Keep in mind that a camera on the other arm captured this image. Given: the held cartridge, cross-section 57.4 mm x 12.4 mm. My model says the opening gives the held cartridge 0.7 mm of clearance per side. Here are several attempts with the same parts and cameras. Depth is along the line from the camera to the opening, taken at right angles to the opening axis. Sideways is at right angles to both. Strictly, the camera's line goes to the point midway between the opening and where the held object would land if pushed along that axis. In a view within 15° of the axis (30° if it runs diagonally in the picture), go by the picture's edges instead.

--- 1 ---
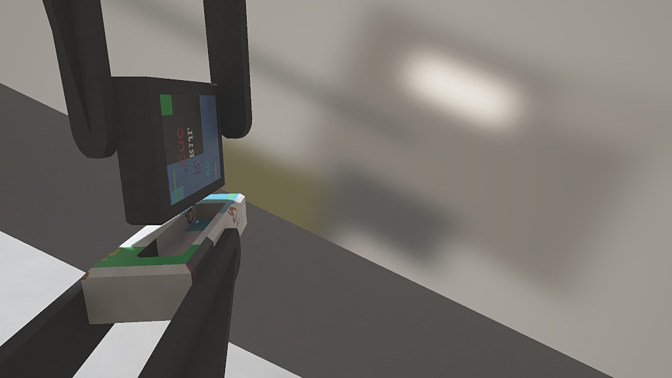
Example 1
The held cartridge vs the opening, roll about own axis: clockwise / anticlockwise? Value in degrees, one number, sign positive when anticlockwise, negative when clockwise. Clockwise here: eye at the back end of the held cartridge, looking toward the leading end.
-7

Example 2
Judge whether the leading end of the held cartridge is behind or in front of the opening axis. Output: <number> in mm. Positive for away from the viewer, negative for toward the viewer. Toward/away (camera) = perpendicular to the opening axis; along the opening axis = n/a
9.6
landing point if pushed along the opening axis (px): (186, 217)

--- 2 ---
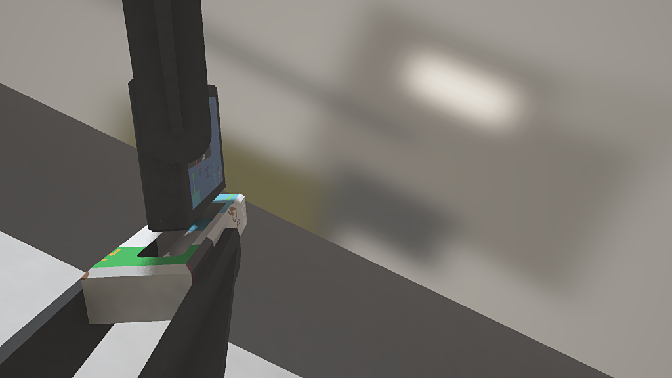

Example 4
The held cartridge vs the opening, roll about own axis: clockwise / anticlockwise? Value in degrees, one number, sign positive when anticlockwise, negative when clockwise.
1

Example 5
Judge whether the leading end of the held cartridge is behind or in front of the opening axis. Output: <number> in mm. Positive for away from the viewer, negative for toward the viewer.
4.9
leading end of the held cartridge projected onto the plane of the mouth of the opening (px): (195, 219)

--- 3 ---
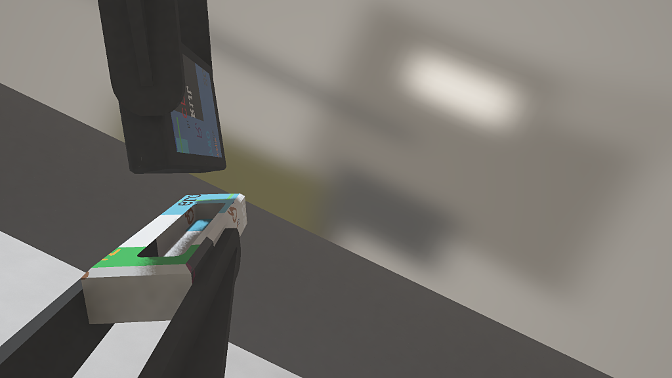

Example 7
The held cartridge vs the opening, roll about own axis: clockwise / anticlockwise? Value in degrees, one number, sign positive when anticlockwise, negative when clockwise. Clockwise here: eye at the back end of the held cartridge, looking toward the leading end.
-3

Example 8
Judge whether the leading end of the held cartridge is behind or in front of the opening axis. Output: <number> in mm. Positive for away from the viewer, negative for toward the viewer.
2.1
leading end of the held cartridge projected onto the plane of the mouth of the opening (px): (193, 222)

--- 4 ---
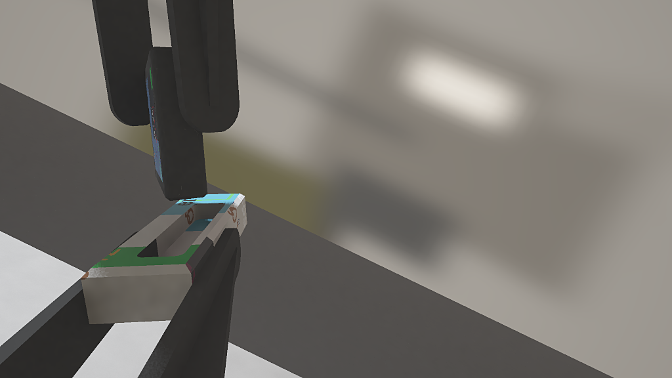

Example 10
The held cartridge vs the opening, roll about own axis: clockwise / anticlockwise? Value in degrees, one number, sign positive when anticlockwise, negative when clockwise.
24

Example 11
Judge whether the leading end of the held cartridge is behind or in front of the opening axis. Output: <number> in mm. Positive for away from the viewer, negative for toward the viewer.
7.8
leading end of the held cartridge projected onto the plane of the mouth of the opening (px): (182, 219)

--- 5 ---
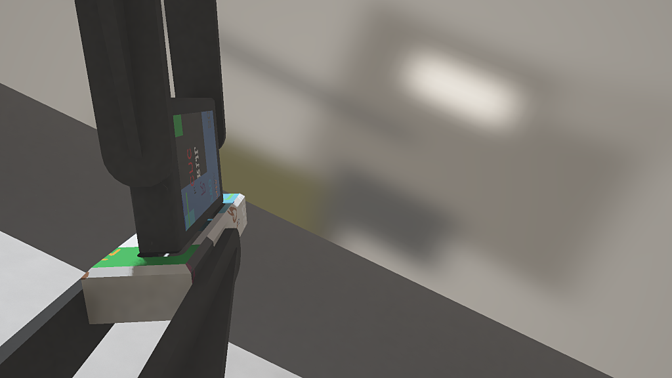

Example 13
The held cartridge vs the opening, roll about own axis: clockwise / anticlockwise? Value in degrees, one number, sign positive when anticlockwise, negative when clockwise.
0

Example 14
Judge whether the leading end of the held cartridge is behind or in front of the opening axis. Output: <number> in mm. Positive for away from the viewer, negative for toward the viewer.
0.0
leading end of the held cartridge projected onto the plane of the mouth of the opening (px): (189, 224)

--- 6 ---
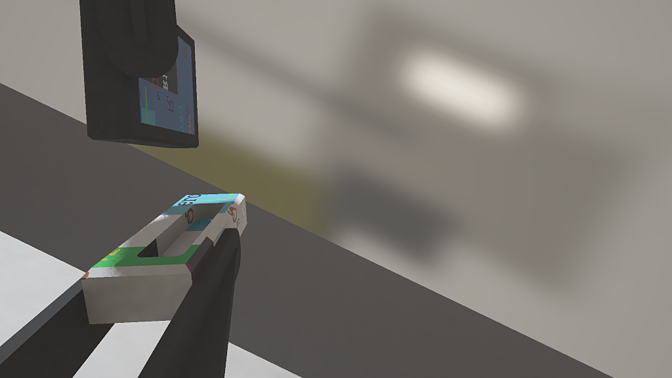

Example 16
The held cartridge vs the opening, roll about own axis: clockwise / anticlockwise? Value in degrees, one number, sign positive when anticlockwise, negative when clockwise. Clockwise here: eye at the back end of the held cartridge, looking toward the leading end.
-2
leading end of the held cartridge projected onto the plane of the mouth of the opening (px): (165, 225)

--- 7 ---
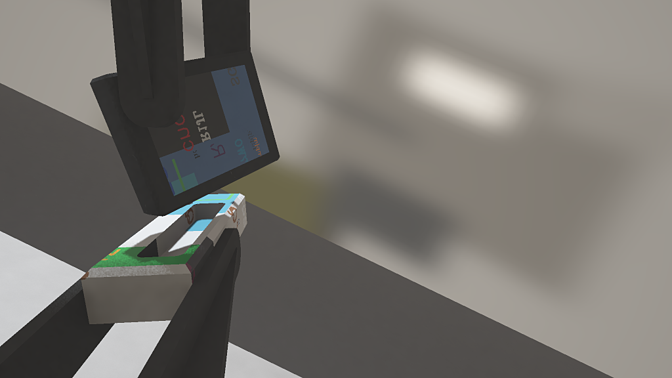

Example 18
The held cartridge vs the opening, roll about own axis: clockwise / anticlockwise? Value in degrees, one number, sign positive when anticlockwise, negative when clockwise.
-39

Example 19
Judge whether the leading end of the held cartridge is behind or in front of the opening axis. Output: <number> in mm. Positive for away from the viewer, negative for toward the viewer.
5.5
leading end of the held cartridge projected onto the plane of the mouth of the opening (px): (223, 216)

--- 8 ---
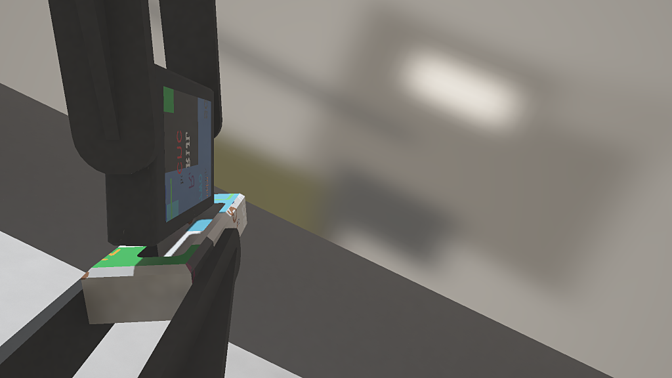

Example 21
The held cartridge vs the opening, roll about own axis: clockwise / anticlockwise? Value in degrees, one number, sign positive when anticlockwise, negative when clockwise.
0

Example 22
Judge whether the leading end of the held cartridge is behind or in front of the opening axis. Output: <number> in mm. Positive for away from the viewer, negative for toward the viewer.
-15.2
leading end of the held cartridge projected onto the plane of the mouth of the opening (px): (175, 240)
